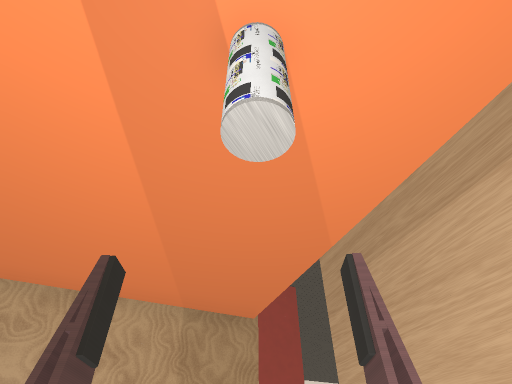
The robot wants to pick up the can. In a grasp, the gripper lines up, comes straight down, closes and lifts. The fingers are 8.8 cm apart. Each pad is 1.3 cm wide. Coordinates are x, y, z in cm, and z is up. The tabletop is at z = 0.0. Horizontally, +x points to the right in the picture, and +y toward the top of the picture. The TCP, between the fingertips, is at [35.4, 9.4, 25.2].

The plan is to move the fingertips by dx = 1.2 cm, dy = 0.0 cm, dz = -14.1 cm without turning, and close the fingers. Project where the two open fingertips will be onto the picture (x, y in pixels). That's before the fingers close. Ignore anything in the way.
[195, 82] and [322, 81]

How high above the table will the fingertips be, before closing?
11.1 cm

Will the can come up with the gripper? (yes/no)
no
